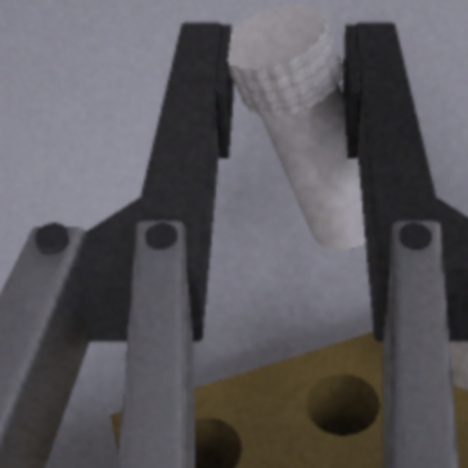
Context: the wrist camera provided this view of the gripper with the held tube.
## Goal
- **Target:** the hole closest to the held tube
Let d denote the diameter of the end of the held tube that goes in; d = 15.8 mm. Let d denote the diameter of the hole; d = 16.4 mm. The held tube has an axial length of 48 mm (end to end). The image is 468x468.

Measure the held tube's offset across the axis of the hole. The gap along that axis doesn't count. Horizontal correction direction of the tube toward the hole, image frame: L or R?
L
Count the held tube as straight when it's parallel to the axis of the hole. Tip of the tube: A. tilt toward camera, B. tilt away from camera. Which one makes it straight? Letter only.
A
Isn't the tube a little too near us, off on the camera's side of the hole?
No
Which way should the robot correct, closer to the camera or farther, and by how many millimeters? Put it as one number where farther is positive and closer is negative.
-7.3 mm
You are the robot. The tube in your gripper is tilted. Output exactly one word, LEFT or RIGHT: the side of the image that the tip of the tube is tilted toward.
RIGHT
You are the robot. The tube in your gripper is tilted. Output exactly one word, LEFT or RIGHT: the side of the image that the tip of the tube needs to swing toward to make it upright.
LEFT
